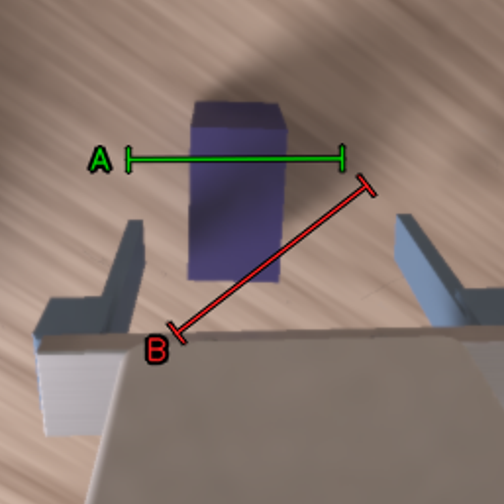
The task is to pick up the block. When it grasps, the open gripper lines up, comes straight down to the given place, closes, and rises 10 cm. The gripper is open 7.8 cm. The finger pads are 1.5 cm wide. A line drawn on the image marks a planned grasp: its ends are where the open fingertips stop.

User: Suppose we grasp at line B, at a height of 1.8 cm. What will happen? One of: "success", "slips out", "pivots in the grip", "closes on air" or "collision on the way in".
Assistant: slips out
